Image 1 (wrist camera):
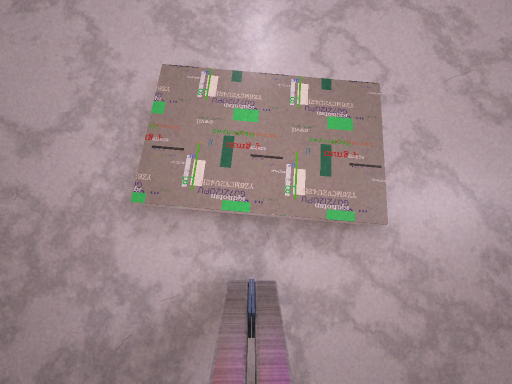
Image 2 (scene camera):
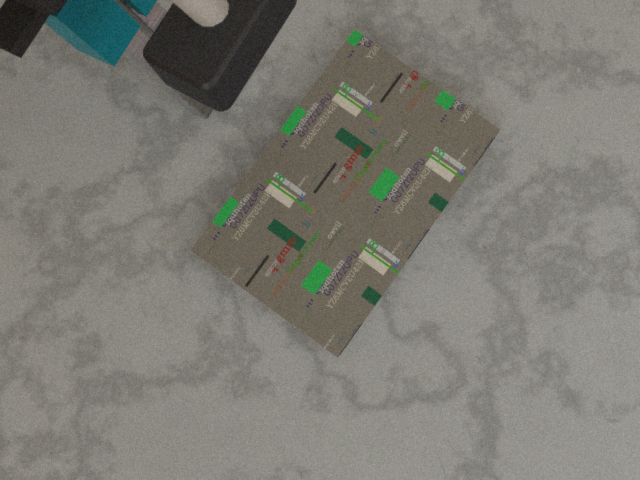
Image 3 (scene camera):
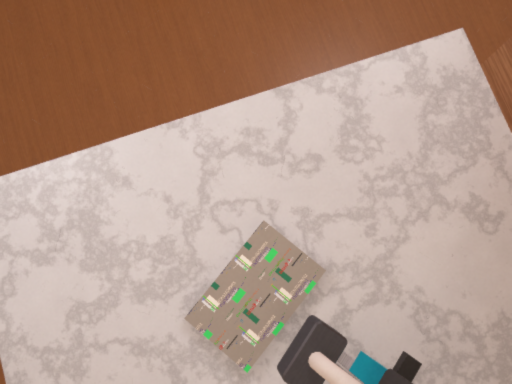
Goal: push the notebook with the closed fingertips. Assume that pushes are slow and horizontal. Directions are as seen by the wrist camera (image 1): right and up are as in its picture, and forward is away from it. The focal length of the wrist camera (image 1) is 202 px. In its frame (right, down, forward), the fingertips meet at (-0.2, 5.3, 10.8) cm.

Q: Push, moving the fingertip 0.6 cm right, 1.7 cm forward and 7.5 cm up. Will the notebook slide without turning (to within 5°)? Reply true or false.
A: true
